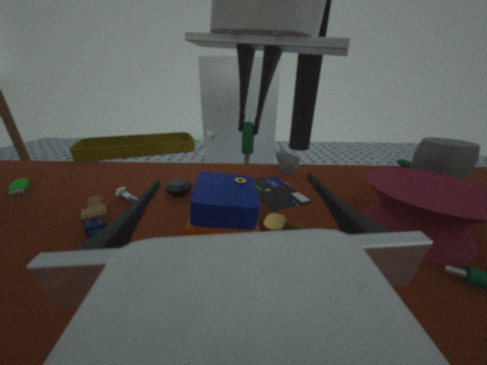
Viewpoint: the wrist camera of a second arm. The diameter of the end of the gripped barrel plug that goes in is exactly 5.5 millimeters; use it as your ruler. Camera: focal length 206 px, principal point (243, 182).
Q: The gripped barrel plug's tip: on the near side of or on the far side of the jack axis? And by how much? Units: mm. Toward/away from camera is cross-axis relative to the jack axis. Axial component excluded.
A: Can't tell exactly from this view: somewhere between 4.0 mm to the near side and 7.0 mm to the far side. I'd look again from closer, or from another side.
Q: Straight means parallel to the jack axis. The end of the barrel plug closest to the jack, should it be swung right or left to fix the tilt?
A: It should be swung left.
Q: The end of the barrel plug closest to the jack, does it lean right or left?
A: It leans right.
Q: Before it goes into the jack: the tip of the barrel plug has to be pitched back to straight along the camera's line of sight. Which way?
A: Toward the lens
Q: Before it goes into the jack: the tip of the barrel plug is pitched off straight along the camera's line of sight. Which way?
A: Away from the lens
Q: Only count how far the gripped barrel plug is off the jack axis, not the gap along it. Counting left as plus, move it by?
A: 3.7 mm
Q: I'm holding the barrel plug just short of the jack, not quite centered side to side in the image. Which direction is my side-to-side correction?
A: Leftward.
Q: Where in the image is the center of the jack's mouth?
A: (240, 180)
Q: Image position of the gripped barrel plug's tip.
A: (246, 162)
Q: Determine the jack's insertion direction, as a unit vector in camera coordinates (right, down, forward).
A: [-0.13, 0.91, 0.40]
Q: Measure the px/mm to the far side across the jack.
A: 0.4
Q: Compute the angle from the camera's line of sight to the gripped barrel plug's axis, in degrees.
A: 64°
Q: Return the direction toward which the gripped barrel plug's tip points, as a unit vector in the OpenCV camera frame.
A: [-0.04, 0.86, 0.52]
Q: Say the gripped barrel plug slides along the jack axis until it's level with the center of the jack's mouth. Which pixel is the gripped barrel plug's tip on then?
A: (243, 181)
